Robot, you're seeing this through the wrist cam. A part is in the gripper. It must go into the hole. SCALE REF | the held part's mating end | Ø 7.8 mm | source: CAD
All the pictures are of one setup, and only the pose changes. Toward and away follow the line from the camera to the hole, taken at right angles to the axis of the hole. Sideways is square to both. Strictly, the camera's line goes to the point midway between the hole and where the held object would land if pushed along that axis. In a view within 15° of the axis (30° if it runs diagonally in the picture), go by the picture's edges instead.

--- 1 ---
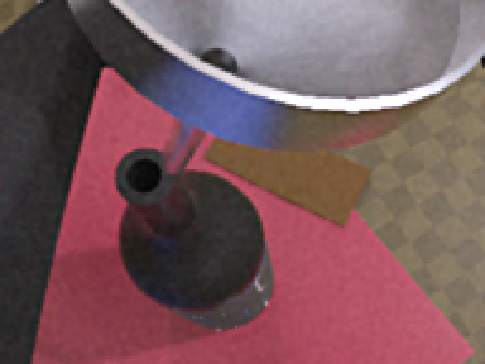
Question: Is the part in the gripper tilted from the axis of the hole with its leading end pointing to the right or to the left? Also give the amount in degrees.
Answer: left, 15°

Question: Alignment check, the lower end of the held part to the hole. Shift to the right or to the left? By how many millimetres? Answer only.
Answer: left, 7.7 mm
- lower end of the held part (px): (173, 161)
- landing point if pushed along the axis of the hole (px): (182, 178)

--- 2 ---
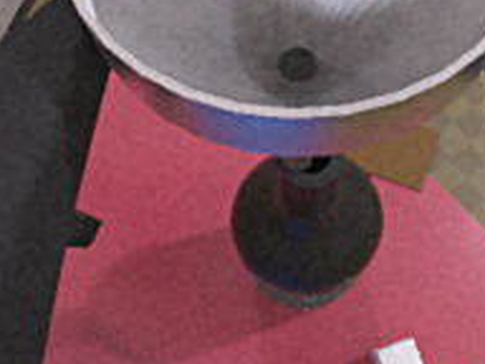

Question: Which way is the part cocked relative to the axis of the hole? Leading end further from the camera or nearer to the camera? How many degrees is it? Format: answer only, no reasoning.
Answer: 0°

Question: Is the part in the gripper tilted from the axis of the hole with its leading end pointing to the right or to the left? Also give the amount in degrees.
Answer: 0°

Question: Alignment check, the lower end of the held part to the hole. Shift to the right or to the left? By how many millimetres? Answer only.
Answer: right, 3.0 mm
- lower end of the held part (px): (298, 157)
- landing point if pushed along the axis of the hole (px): (298, 157)

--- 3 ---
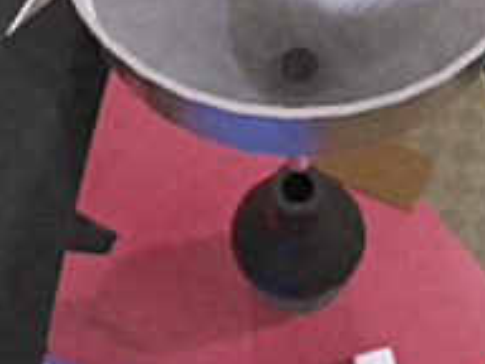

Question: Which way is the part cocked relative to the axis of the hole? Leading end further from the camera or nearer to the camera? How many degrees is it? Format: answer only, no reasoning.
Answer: 0°

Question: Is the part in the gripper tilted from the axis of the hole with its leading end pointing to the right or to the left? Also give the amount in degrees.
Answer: 0°

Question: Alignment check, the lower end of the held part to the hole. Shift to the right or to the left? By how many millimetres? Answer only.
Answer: 0.0 mm
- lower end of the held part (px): (298, 157)
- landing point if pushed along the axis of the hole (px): (298, 187)

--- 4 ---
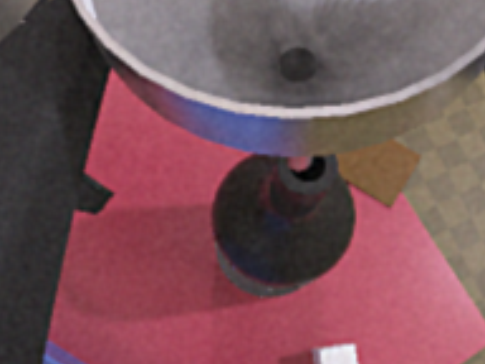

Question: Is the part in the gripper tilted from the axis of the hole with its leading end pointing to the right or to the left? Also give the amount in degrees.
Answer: right, 6°

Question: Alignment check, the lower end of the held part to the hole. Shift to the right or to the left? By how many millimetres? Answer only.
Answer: right, 2.9 mm
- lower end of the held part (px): (298, 157)
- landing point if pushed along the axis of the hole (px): (292, 170)

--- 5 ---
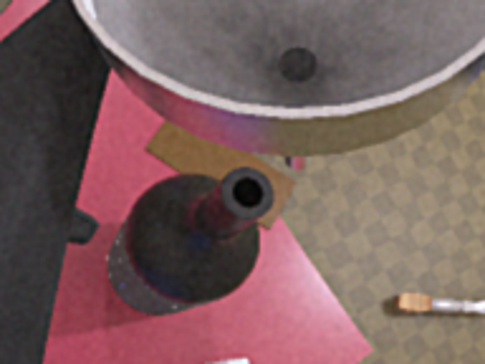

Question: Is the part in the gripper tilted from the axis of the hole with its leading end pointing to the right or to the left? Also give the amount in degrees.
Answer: right, 21°

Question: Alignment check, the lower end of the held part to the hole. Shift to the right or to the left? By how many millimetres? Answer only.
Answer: left, 1.6 mm
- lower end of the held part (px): (298, 157)
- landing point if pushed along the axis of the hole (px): (253, 194)

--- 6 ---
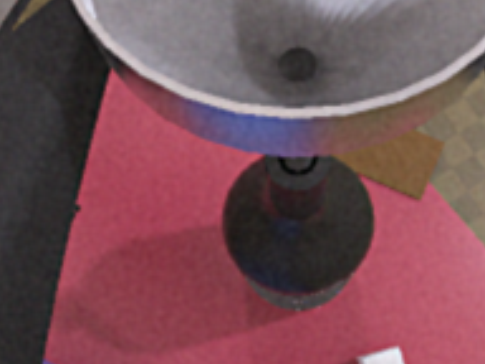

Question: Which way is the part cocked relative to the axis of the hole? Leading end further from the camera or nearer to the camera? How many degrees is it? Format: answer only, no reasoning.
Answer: 0°

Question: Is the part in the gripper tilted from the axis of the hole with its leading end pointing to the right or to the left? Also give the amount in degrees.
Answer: 0°

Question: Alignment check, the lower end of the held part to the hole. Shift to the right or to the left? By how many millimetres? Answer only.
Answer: 0.0 mm
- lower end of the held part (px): (298, 157)
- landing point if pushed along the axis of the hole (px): (298, 157)

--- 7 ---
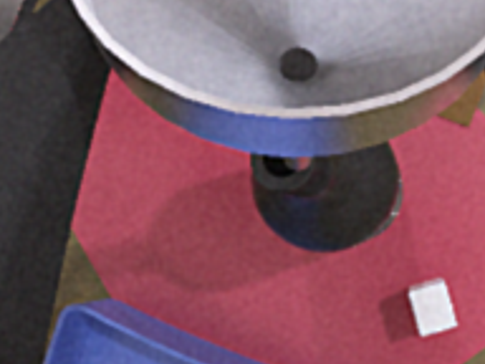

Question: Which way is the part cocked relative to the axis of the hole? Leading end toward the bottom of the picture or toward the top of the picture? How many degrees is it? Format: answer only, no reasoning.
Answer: down, 12°

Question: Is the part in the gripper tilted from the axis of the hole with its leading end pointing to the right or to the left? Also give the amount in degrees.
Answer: left, 10°

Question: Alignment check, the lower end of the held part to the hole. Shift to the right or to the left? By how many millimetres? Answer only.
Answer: left, 4.4 mm
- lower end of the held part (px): (298, 157)
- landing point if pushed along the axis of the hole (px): (300, 158)

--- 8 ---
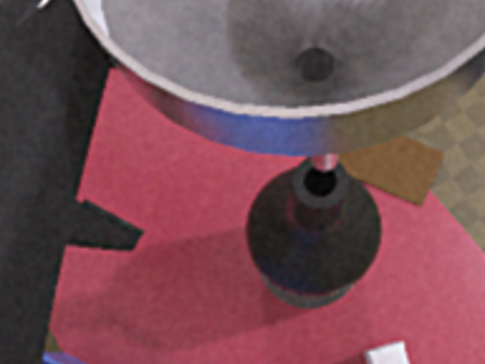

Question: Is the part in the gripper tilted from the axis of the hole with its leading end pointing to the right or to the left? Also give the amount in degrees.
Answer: right, 4°

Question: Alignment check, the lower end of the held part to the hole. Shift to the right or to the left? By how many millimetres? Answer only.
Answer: left, 0.2 mm
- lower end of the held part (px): (324, 157)
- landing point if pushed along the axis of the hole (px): (320, 186)
